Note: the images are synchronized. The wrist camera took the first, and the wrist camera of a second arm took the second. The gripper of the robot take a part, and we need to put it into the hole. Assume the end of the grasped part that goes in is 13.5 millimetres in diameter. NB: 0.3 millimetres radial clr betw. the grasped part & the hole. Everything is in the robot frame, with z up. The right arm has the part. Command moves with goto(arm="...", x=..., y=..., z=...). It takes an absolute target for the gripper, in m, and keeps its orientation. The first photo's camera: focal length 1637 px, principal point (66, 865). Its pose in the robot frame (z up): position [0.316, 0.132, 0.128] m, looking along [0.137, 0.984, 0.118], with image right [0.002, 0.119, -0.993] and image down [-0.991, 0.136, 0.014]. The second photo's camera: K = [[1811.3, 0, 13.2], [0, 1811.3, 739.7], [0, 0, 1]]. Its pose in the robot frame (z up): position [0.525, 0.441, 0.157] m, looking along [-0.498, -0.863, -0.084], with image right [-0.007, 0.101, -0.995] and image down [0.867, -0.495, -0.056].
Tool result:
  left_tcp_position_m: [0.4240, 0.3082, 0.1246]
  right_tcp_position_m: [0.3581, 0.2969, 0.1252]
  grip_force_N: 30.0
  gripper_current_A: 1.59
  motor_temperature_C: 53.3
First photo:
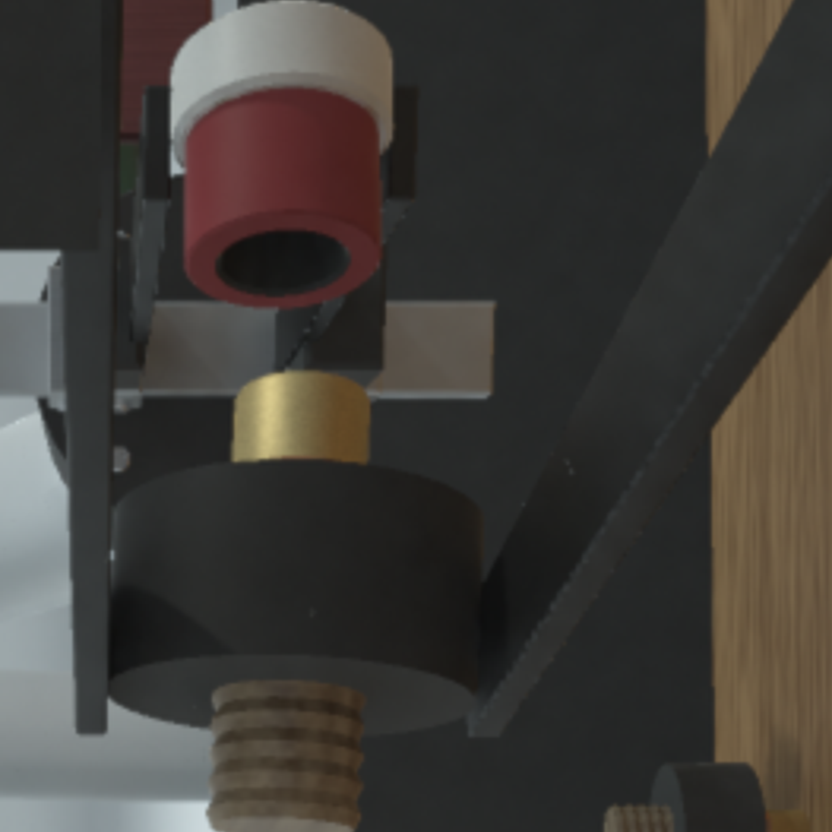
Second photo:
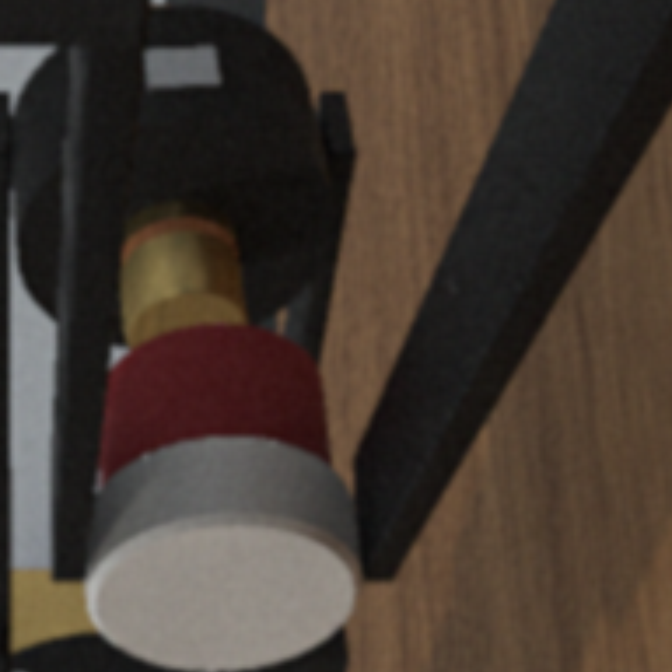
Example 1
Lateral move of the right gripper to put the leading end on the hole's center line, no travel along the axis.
goto(arm="right", x=0.3581, y=0.3124, z=0.1269)
